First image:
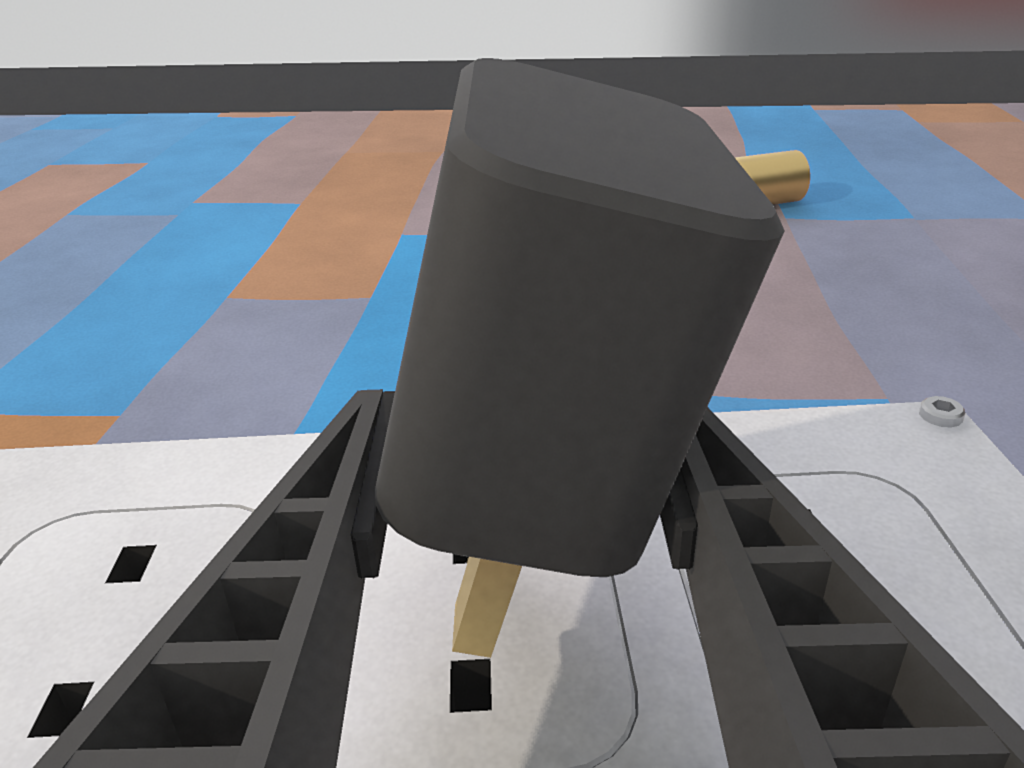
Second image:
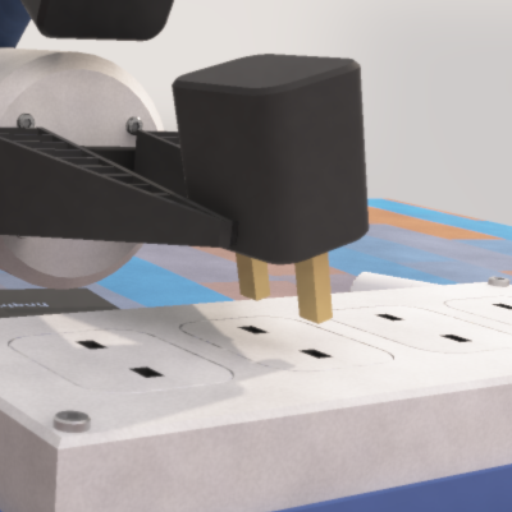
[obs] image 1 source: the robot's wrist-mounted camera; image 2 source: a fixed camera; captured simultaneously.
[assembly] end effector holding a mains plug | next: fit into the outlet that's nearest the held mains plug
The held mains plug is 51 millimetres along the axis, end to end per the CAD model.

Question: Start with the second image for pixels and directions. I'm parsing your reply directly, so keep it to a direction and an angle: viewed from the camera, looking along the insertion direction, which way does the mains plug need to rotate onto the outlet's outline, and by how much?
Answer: counterclockwise 2°
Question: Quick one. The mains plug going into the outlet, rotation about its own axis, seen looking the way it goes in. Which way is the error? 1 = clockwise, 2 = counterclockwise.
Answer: 1
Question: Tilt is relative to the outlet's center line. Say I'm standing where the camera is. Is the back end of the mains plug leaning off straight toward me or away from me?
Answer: Toward
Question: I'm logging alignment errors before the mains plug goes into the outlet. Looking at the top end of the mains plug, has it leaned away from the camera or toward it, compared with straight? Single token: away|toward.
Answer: toward
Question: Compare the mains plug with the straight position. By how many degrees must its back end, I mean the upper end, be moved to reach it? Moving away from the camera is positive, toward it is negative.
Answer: +10°
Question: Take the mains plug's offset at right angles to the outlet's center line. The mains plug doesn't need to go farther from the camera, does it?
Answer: Yes, it does.
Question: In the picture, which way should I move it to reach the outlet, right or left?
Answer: right
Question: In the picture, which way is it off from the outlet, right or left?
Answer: left
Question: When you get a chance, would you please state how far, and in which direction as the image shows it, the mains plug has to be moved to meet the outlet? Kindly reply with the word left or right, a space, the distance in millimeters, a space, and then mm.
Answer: right 0.7 mm
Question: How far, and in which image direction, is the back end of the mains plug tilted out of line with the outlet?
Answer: 12° to the left
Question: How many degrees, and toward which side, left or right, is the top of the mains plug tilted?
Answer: 12 degrees, left
